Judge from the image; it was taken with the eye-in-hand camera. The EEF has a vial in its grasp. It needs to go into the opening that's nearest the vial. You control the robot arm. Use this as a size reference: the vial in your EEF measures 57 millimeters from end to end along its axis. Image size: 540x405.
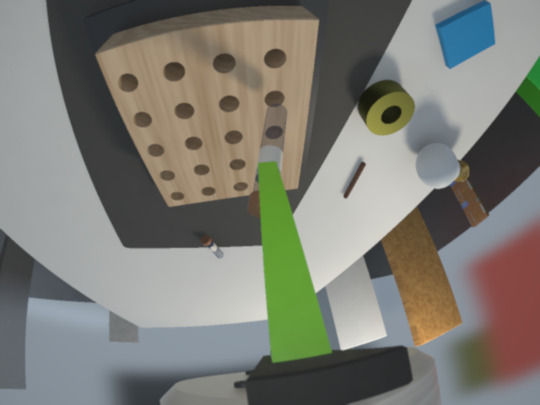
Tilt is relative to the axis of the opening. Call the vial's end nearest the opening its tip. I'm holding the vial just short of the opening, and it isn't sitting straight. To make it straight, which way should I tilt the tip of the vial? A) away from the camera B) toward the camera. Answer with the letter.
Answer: A
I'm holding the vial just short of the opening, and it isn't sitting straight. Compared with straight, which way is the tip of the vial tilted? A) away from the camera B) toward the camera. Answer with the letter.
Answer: B
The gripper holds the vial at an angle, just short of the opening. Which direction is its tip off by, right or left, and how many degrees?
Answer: Right, 17 degrees
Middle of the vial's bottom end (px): (277, 110)
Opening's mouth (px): (274, 99)
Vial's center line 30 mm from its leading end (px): (270, 156)
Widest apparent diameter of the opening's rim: 20 px
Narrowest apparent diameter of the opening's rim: 16 px
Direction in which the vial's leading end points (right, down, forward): [0.11, -0.90, 0.43]
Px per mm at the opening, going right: 1.9
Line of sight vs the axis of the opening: 35°
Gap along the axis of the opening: 0.009 m
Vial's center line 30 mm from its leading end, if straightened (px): (290, 150)
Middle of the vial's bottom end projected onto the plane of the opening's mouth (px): (273, 100)
